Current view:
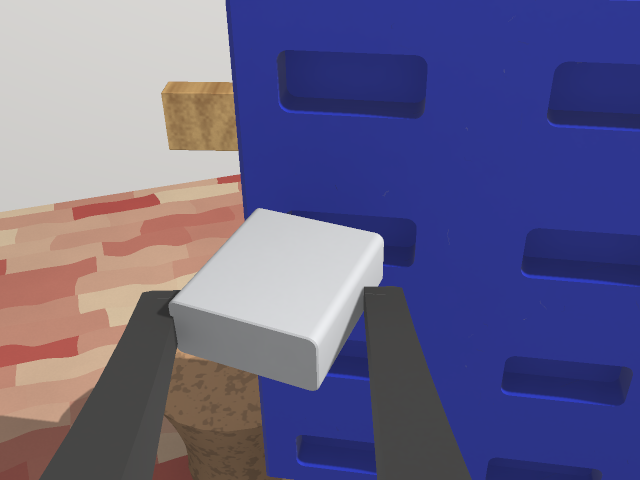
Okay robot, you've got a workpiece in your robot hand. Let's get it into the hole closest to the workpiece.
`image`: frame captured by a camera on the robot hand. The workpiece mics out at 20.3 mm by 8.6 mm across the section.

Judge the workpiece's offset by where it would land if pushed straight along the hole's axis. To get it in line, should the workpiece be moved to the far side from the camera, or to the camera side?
To the far side from the camera, 5 mm.
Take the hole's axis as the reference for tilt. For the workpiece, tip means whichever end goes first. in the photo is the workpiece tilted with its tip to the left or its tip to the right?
right
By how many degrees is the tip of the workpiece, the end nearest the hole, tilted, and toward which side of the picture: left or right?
13° to the right
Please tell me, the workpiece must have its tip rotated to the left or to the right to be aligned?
To the left.
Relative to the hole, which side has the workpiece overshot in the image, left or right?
Left
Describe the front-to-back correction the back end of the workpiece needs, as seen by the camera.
Leaning toward the camera
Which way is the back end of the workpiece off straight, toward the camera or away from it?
Away from the camera, by 4°.
